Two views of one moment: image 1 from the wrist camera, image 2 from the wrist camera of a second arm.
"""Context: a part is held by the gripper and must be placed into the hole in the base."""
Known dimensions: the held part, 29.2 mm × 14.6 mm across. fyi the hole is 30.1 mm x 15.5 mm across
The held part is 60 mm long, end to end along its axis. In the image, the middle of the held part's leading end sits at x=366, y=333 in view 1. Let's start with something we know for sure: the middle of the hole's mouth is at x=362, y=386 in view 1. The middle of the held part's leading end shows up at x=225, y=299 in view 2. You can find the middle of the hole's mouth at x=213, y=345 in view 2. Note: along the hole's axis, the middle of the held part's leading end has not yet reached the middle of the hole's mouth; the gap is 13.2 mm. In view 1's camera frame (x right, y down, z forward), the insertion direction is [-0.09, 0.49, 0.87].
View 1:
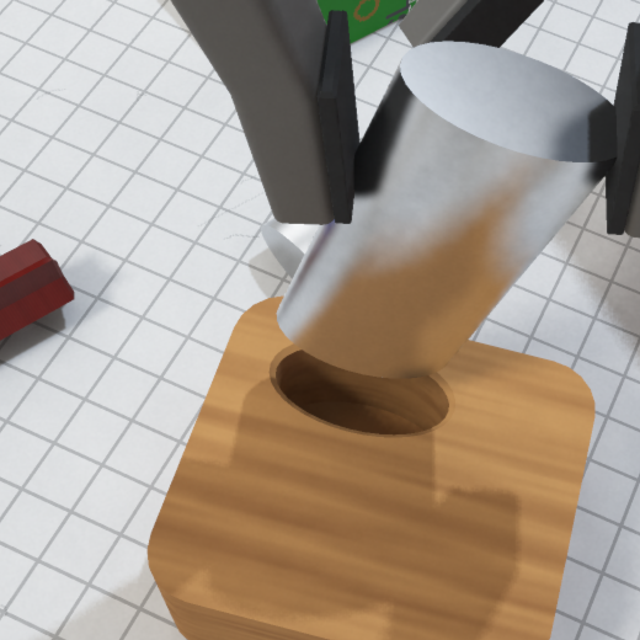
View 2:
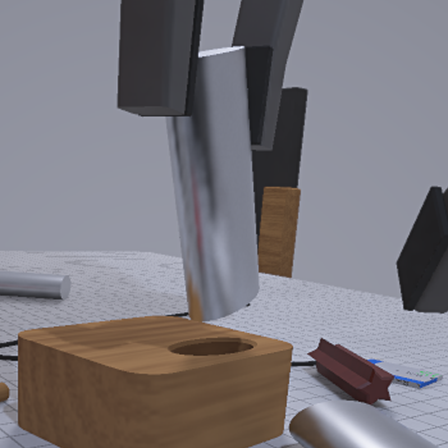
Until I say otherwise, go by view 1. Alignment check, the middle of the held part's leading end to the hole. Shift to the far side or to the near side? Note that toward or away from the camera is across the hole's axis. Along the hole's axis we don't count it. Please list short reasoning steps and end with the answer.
View 1: lower end at x=366, y=333, hole at x=362, y=386
View 2: lower end at x=225, y=299, hole at x=213, y=345
Let g be the gap along the axis, d the offset away from view 1's camera, and s the offset to the right in view 1
s ≈ 0.5 mm
In view 1 it looks 8.4 mm out along the axis: 0.47 g + 0.88 d = 8.4
In view 2 it looks 12.5 mm out along the axis: 0.98 g - 0.09 d - 0.19 s = 12.5
Solving: g = 13.1 mm, d = 2.6 mm
Final answer: near side
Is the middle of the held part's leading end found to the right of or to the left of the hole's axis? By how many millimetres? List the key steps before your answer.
Lower end at x=366, y=333, hole at x=362, y=386
Gap along the axis ≈ 13.2 mm
Pushed straight in, it lands at x=365, y=373
Its miss has a component of 3.0 px right
Scale that way ≈ 5.95 px/mm
Offset = 3.0 / 5.95 = 0.5 mm
Final answer: right, 0.5 mm
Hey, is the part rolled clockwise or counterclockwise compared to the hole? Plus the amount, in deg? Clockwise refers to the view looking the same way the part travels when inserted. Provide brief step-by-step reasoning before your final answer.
Across its lower end, its midline runs from x=278, y=313 to x=450, y=353
Matched to the hole, that would run from x=282, y=298 to x=448, y=367
So it's rolled about 11° counterclockwise
Final answer: counterclockwise, 11°
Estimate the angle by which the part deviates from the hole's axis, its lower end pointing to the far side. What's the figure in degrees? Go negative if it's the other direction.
+3
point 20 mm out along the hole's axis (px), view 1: x=363, y=324
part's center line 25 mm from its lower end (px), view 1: x=419, y=254
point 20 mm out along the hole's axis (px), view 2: x=219, y=273
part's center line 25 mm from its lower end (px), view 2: x=216, y=207
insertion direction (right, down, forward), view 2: [-0.06, 0.96, 0.27]
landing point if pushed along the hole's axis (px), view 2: x=221, y=347
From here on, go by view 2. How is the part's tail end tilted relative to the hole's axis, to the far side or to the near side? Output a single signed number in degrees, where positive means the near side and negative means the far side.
+14
